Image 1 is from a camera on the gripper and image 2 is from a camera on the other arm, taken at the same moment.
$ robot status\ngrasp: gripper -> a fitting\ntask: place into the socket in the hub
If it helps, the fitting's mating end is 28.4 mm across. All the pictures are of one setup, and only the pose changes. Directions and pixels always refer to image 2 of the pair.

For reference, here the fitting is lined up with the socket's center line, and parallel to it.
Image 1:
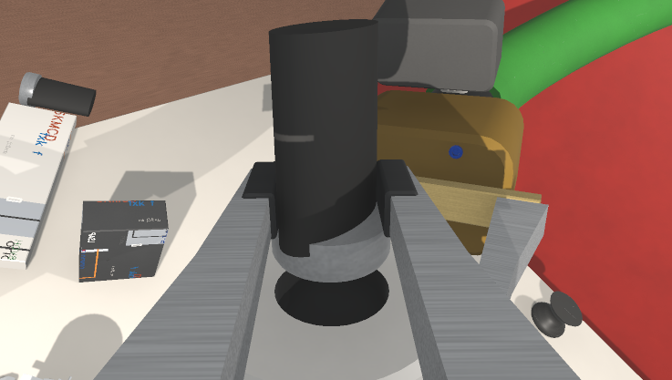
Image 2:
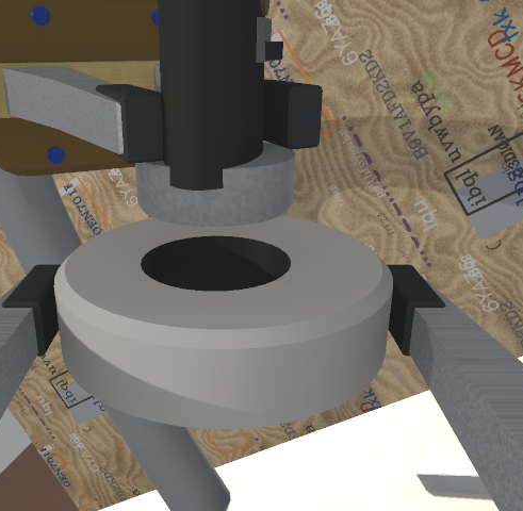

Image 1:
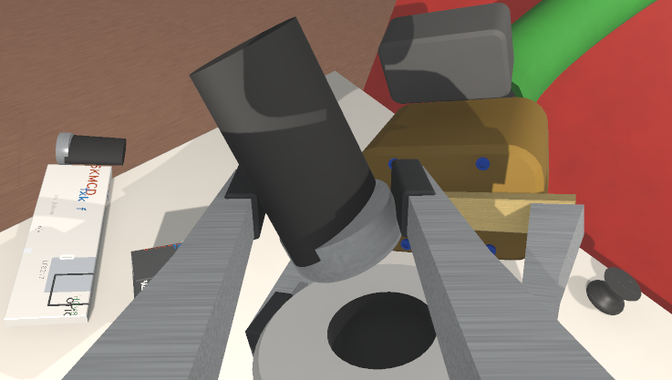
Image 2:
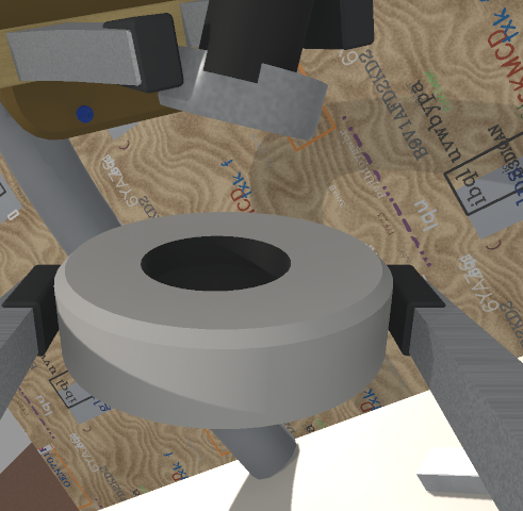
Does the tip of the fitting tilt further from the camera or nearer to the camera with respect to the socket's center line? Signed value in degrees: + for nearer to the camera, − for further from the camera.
6
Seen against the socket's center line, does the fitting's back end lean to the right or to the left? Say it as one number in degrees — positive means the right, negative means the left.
13

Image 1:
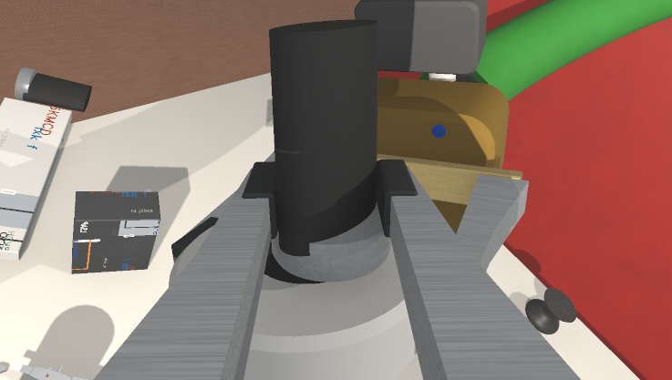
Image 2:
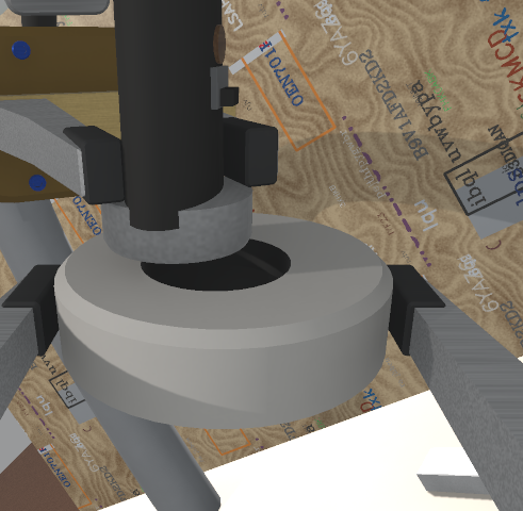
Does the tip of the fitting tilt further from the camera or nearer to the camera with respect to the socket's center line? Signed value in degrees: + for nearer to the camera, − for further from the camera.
0
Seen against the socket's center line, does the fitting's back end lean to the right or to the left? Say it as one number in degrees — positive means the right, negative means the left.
0
